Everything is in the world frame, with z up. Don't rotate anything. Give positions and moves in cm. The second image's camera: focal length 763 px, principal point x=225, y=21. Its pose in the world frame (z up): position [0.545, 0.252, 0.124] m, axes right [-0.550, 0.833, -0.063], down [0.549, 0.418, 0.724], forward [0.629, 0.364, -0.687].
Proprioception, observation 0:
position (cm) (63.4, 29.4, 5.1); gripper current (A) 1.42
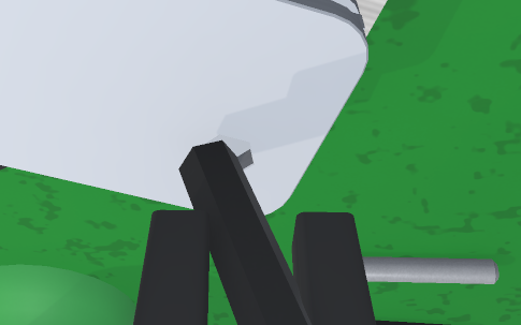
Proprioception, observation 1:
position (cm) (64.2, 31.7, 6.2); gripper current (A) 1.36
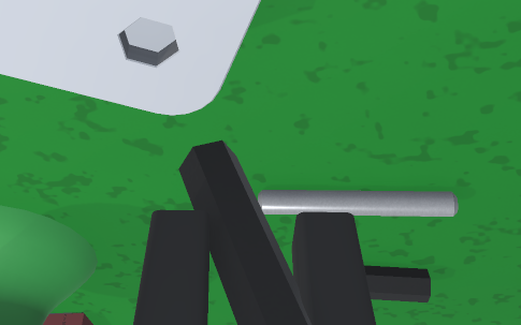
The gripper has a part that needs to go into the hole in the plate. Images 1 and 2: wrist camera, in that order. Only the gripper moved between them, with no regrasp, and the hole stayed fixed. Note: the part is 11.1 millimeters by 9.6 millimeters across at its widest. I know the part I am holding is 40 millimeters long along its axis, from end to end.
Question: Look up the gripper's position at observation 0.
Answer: (63.4, 29.4, 5.1)
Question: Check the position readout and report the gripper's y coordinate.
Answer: 31.7 cm
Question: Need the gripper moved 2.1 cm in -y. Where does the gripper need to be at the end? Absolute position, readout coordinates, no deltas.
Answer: (64.2, 29.6, 6.2)
